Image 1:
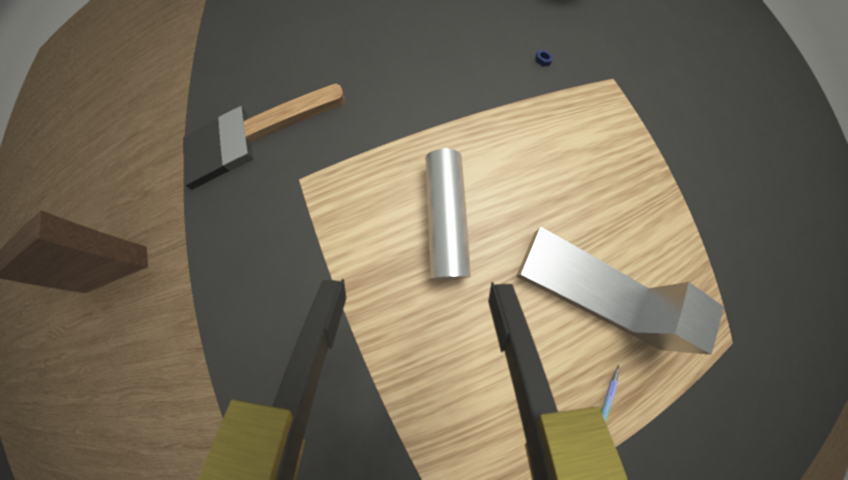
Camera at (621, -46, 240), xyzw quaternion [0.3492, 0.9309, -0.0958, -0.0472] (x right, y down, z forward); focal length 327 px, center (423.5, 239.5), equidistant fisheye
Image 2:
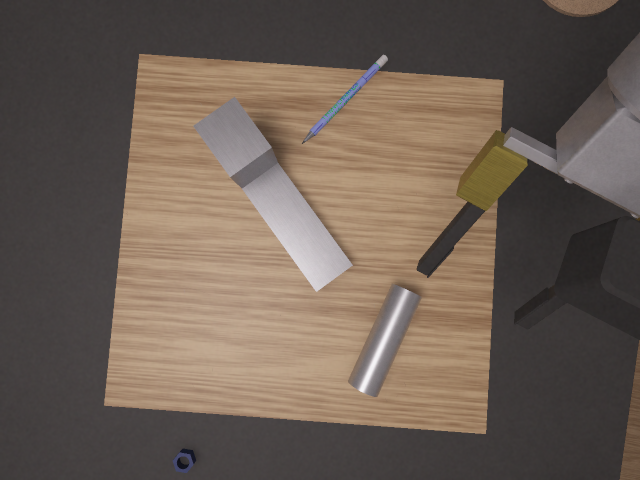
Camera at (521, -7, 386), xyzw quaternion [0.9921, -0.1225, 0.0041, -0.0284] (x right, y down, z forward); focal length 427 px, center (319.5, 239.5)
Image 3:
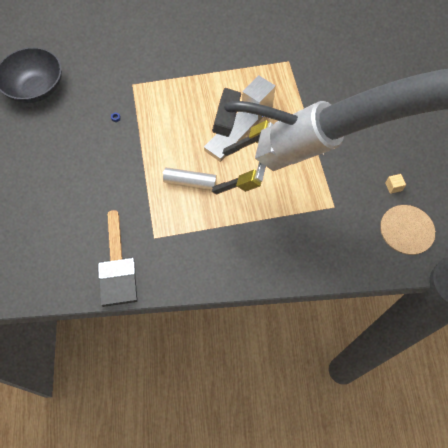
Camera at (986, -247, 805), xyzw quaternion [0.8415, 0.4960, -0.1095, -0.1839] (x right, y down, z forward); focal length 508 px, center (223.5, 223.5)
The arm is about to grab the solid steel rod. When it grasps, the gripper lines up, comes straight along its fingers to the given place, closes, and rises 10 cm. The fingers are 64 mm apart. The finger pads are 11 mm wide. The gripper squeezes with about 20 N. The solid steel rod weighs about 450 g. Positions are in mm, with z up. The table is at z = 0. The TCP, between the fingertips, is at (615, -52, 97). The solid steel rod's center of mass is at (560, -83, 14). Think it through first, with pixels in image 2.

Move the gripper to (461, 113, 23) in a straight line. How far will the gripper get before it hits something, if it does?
Path of the gripper's tip: (471, 295) to (218, 146)
Height above the table: 97 mm to 23 mm
After 143 mm, a finger hits the stepped steel block at (266, 150).
Answer: About 143 mm
